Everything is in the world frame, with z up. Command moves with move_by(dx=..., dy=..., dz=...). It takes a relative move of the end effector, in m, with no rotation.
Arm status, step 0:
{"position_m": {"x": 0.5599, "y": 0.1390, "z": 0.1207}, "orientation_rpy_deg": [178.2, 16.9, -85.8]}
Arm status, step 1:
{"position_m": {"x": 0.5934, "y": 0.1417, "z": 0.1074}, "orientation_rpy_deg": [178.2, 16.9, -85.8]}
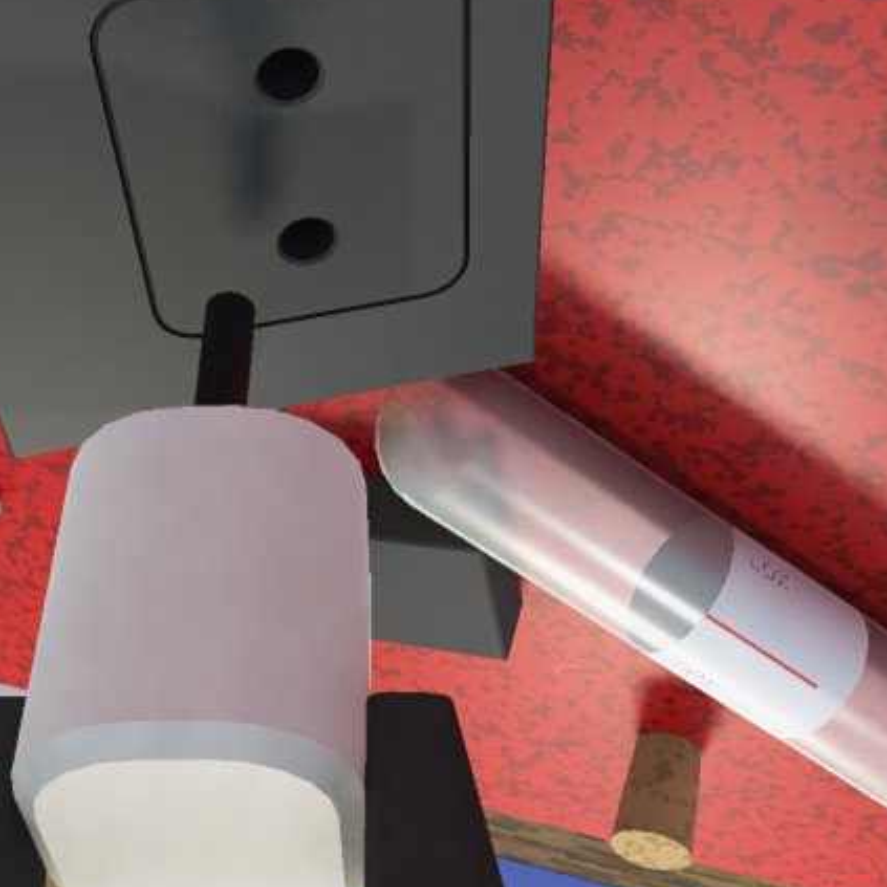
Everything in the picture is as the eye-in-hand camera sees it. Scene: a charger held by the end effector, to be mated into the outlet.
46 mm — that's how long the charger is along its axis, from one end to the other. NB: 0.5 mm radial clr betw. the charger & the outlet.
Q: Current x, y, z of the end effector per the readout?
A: {"x": 0.5934, "y": 0.1417, "z": 0.1074}

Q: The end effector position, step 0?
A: {"x": 0.5599, "y": 0.1390, "z": 0.1207}
